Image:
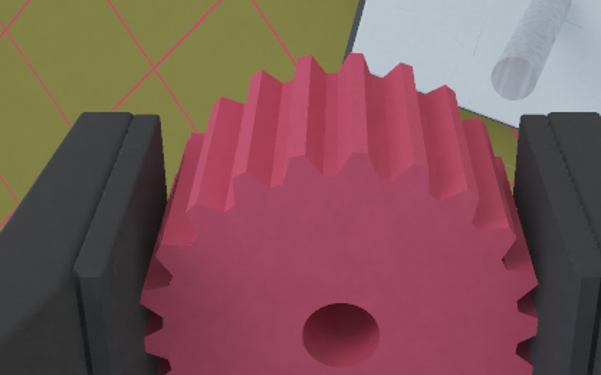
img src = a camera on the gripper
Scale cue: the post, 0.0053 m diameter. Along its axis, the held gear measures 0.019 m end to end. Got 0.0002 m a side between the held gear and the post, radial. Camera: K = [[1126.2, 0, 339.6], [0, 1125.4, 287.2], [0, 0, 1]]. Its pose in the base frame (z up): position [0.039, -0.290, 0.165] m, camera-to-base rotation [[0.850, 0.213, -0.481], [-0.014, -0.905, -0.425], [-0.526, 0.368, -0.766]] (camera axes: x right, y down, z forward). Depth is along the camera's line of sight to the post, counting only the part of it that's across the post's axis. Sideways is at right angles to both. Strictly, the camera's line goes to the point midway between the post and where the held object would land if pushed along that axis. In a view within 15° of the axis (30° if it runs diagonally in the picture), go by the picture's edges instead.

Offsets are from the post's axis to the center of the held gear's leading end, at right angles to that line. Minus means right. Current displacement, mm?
8.1 mm
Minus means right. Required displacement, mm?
-8.1 mm
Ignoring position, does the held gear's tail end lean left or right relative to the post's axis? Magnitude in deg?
Right, 16 degrees
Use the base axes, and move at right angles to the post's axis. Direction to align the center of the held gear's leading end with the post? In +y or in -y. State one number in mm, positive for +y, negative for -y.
-1.5
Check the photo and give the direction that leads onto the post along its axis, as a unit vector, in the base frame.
[-0.25, 0.08, -0.96]
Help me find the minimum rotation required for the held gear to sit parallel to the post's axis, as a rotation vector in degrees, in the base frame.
[-2, -17, -1]
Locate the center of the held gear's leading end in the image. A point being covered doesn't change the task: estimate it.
(340, 213)
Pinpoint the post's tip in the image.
(513, 78)
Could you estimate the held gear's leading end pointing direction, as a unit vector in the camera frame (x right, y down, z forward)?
[0.00, -0.52, 0.85]
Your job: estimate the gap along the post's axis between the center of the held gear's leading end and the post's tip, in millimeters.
41.9 mm
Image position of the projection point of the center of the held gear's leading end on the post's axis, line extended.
(434, 238)
